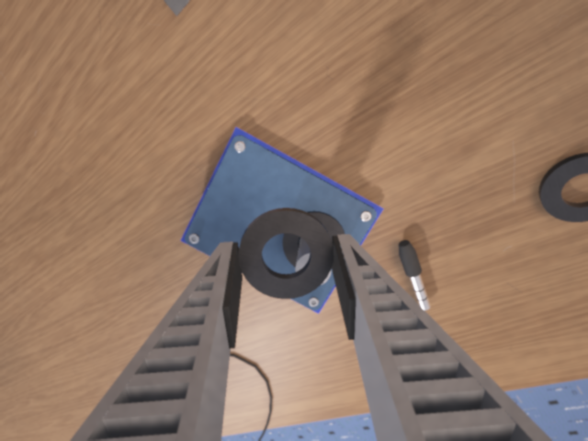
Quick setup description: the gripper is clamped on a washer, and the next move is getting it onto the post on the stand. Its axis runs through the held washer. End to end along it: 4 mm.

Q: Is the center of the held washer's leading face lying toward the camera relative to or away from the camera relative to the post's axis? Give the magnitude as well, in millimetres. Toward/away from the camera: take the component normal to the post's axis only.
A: toward, 15.1 mm
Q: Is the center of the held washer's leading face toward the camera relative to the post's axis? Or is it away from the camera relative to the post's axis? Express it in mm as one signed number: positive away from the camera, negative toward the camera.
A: -15.1
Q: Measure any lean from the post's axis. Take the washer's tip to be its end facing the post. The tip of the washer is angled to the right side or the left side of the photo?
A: It is angled to the left side.
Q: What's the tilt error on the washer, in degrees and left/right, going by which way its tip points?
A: 7° left
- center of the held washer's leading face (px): (286,252)
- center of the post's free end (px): (313,269)
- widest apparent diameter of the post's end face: 36 px
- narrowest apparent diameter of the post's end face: 33 px
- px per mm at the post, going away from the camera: 2.1
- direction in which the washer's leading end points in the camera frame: [-0.04, -0.30, 0.95]
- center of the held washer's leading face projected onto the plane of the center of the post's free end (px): (290,234)
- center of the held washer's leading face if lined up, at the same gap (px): (312,293)
